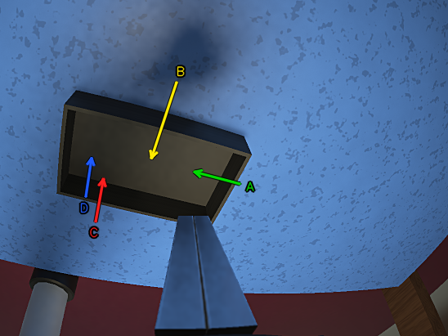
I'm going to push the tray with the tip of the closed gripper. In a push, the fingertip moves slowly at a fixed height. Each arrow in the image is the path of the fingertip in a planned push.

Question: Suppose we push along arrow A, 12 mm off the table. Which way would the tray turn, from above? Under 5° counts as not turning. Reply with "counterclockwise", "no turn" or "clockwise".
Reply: no turn

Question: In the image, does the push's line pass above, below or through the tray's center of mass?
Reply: Through it

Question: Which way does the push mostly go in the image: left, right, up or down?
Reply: left

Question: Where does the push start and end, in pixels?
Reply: From (239, 183) to (194, 171)
